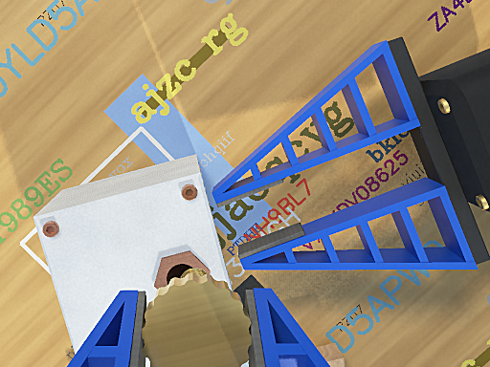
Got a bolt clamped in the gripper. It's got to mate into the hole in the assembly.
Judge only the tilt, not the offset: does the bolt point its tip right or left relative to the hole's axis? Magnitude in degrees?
1° right
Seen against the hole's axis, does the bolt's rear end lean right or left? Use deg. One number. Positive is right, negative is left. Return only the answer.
-1
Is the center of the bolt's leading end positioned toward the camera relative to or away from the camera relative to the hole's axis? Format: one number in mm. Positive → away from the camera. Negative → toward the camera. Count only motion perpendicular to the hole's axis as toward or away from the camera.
-9.4
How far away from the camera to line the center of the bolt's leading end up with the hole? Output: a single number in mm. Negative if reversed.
9.4
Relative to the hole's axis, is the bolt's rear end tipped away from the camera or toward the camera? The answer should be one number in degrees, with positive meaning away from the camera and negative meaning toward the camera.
-9
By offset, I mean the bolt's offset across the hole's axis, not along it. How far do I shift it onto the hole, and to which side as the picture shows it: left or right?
4.2 mm to the left
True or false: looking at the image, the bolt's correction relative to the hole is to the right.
False
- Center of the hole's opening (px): (182, 279)
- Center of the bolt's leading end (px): (195, 283)
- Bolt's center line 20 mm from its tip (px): (195, 302)
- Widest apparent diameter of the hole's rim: 31 px
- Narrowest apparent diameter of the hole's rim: 30 px
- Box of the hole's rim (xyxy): [166, 263, 197, 293]
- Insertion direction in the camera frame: [-0.02, -0.10, 0.99]
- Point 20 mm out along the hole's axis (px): (182, 303)
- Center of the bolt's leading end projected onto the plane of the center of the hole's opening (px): (192, 252)
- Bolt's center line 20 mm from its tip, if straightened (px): (197, 313)
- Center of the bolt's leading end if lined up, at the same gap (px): (182, 314)
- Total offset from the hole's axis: 10.3 mm
